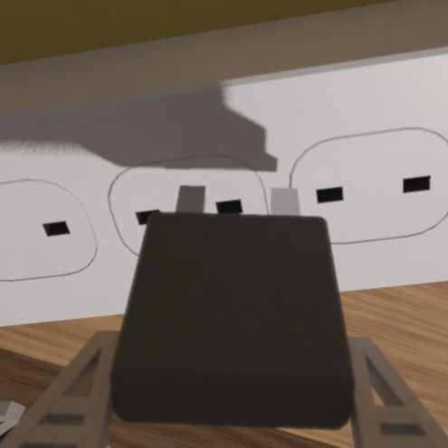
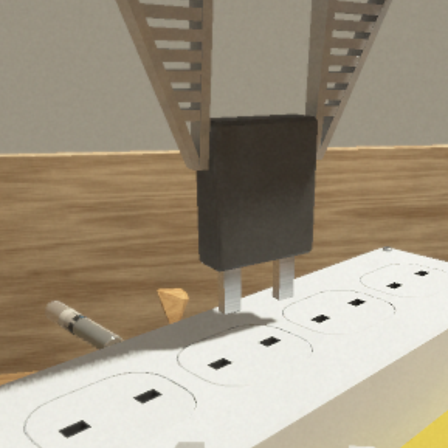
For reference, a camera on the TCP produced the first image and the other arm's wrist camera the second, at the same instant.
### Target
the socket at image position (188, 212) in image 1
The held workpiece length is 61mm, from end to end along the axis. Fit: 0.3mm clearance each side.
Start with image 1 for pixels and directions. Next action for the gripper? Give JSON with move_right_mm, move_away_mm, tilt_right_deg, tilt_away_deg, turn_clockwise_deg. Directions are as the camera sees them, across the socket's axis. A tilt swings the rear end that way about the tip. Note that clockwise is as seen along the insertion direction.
{"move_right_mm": -12.1, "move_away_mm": 13.9, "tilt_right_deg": 0, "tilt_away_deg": 0, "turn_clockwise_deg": -11}
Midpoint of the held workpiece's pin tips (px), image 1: (238, 192)
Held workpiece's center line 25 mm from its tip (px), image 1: (236, 258)
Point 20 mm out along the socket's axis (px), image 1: (181, 260)
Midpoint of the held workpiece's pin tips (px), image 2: (257, 304)
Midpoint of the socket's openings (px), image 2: (245, 352)
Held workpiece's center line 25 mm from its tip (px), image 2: (257, 233)
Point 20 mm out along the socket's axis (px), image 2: (245, 293)
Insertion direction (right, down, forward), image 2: [-0.01, 0.93, 0.38]
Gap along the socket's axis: 8.9 mm
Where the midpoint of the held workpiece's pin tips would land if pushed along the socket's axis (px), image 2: (256, 328)
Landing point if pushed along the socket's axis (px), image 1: (239, 173)
